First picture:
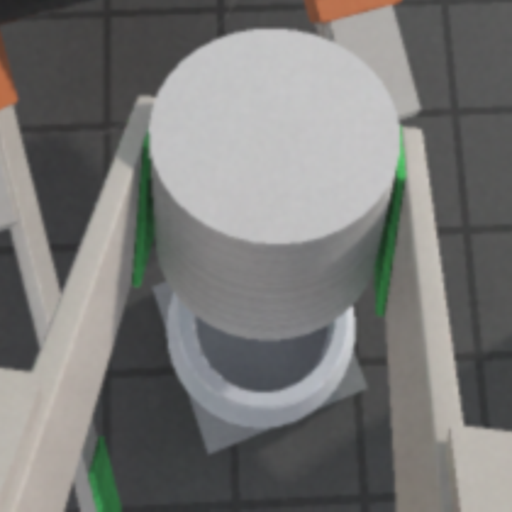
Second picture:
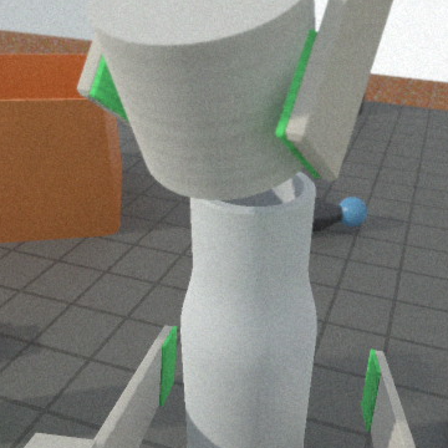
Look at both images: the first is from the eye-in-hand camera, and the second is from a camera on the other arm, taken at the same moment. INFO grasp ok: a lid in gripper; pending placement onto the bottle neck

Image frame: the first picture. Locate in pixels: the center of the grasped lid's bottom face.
(267, 233)
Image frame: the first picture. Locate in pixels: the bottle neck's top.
(263, 315)
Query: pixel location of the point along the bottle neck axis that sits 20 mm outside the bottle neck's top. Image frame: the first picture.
(265, 308)
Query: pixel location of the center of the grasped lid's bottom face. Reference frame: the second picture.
(231, 137)
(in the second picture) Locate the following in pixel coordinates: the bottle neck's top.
(253, 183)
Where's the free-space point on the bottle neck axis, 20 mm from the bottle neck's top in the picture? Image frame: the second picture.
(255, 87)
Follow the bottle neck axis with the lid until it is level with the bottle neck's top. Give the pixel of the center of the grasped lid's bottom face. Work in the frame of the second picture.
(231, 203)
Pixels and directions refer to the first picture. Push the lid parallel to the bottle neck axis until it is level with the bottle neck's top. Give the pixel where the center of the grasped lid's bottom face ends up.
(266, 243)
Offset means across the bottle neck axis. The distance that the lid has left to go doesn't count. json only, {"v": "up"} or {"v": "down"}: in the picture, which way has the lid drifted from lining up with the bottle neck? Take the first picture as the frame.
{"v": "up"}
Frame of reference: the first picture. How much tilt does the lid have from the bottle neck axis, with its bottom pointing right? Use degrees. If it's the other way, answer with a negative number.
-1
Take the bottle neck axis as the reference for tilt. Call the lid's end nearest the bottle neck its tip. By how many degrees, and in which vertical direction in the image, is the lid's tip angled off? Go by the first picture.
22° down
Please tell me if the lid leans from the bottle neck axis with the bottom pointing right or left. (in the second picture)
right
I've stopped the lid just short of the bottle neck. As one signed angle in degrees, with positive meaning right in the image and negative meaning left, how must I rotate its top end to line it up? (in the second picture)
9°
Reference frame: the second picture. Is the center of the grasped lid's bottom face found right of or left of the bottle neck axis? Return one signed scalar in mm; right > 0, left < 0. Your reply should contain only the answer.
-4
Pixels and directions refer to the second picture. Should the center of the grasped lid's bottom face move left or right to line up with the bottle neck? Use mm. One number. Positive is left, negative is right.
-4
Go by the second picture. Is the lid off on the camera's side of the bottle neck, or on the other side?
the camera's side
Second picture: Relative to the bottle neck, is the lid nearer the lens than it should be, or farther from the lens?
Nearer
